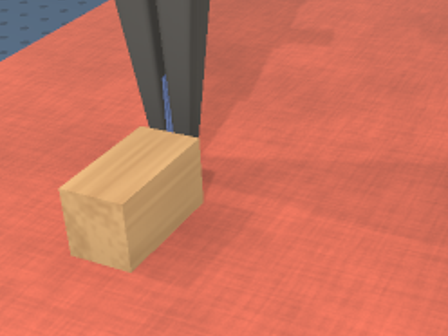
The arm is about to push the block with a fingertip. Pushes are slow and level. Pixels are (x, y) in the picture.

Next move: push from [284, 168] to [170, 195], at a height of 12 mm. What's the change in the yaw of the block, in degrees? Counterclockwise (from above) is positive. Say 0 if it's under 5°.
14
